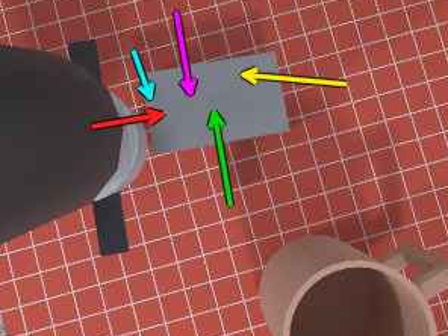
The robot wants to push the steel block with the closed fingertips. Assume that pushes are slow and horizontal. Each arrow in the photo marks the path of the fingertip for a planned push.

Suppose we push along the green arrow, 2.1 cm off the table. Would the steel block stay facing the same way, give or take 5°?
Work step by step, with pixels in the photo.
The push goes from (230, 204) to (214, 113).
In the photo, it goes mostly up.
The center of mass is at (214, 104).
The push's line passes through the center of mass.
Pushing up, through the center of mass, slides it with almost no turn.
Answer: Yes
